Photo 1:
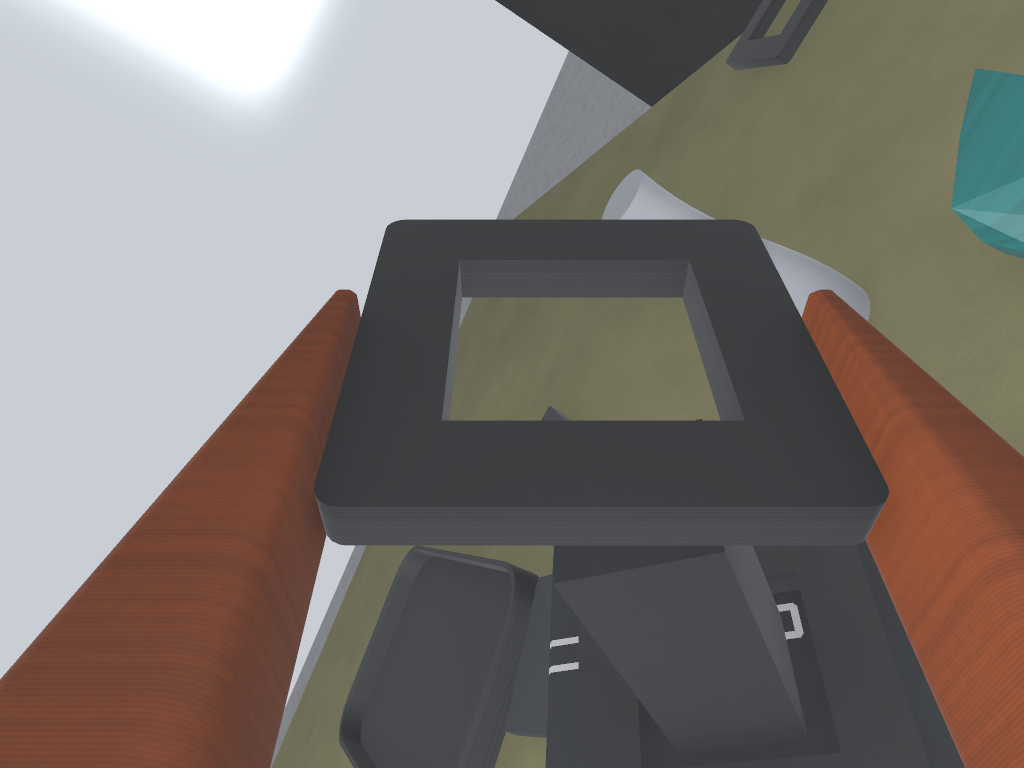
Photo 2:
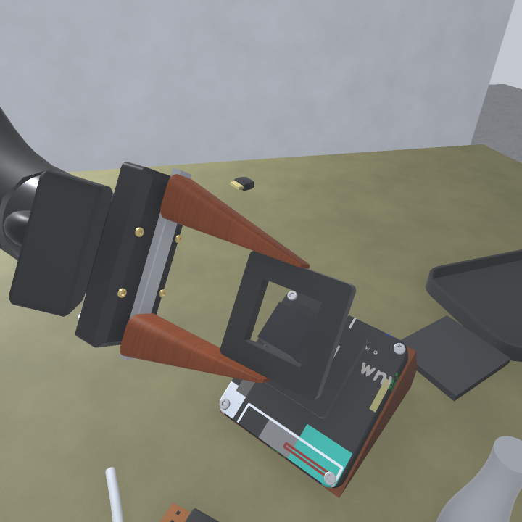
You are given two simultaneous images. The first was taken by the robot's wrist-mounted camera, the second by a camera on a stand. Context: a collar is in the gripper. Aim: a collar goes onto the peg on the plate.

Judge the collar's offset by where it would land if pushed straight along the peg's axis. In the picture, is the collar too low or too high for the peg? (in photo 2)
It's too low in the picture.

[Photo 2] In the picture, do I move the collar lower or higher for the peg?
Move it higher in the picture.

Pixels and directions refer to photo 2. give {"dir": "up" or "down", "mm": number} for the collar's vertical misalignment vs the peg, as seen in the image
{"dir": "down", "mm": 3.7}

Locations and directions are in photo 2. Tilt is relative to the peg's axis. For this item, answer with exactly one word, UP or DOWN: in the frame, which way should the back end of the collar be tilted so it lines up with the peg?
UP

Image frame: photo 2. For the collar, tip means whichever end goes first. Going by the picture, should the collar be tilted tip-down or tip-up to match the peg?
tip-down

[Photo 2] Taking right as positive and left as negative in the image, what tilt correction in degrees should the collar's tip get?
-12°

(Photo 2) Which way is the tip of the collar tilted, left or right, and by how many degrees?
Right, 12 degrees

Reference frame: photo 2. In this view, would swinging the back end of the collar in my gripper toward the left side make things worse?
Yes

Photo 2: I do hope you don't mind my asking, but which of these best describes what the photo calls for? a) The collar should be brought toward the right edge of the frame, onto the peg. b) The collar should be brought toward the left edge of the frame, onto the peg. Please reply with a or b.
b

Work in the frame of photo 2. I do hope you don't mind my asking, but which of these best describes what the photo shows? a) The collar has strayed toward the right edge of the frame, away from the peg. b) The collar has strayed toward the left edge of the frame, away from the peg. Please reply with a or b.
a

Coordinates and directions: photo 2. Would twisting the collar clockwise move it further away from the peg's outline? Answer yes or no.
No

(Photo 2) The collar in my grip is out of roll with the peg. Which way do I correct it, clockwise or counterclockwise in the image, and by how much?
Clockwise, by 4°.

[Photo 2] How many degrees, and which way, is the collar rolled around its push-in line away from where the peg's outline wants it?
4° counterclockwise.
